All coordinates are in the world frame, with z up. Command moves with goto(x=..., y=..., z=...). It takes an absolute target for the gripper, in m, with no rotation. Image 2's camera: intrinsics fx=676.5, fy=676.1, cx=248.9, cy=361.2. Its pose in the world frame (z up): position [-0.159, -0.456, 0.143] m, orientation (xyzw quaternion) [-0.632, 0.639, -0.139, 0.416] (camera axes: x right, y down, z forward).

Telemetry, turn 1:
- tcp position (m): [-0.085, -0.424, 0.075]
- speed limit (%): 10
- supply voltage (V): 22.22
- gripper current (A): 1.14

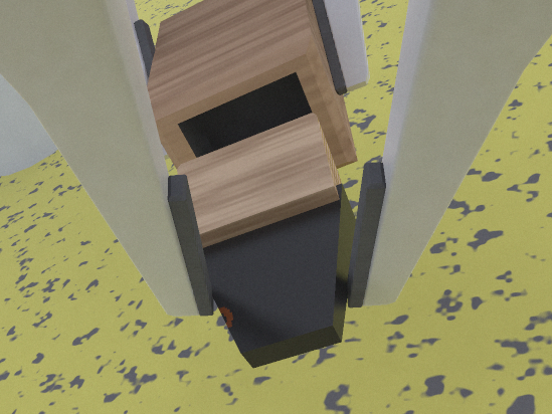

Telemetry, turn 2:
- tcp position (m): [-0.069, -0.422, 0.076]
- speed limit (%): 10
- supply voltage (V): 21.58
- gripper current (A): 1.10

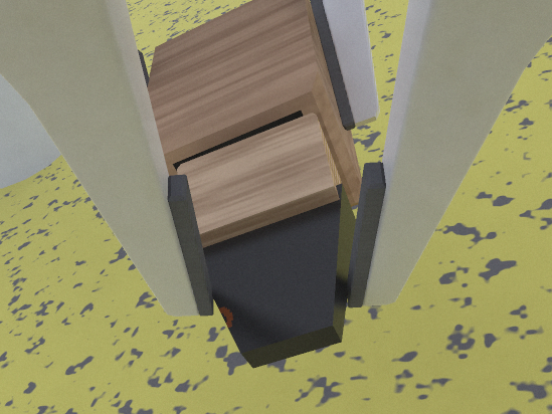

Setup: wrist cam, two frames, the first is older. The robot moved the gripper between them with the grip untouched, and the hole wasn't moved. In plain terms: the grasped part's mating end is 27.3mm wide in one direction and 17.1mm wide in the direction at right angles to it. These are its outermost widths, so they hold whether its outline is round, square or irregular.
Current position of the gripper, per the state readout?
[-0.069, -0.422, 0.076]
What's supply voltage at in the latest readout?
21.58 V
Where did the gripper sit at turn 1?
[-0.085, -0.424, 0.075]
